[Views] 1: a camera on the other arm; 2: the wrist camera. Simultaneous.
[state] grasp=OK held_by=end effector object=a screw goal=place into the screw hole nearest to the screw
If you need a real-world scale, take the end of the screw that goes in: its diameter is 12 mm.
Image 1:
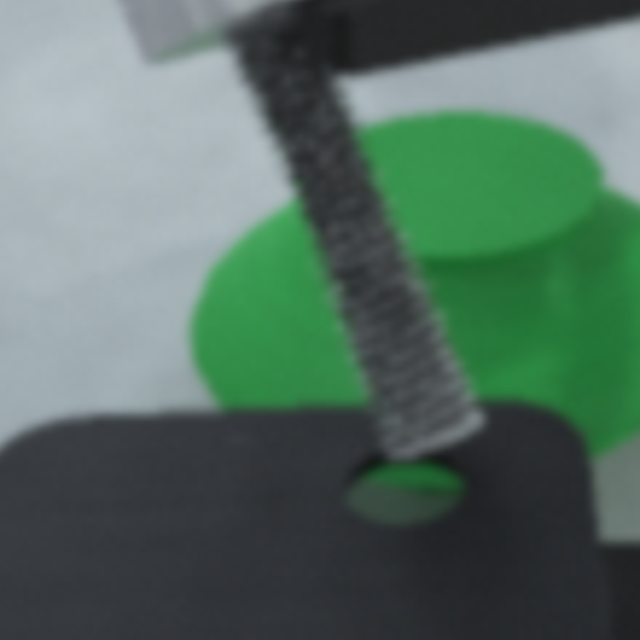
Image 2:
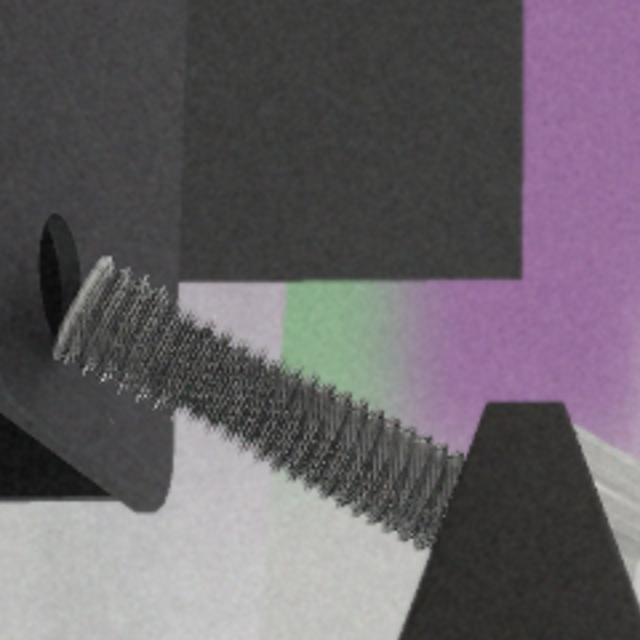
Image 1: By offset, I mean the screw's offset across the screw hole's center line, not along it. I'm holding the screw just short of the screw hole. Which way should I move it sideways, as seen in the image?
Left.

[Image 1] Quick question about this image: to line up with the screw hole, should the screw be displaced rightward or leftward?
It should be displaced leftward.

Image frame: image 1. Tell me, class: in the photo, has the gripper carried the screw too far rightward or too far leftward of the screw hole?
It has carried it too far rightward.

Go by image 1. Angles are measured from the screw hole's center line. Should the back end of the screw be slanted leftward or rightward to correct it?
It should be slanted rightward.

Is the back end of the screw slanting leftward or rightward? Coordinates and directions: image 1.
It slants leftward.

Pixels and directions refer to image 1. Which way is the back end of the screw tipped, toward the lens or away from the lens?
Away from the lens

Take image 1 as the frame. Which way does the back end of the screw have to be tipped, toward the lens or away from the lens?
Toward the lens

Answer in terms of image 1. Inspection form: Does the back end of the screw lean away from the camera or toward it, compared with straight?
The back end leans 27° away from the camera.

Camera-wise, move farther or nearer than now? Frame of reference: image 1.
Nearer

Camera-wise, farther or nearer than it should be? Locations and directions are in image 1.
Farther

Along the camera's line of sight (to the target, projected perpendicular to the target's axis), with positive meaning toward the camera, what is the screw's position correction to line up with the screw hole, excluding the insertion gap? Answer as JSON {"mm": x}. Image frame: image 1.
{"mm": 3.9}
